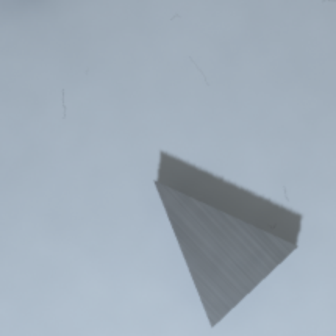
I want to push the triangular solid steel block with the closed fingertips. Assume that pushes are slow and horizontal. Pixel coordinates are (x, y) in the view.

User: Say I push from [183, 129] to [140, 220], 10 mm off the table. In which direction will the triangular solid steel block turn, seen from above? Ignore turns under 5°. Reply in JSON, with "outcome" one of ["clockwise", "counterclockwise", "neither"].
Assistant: {"outcome": "counterclockwise"}
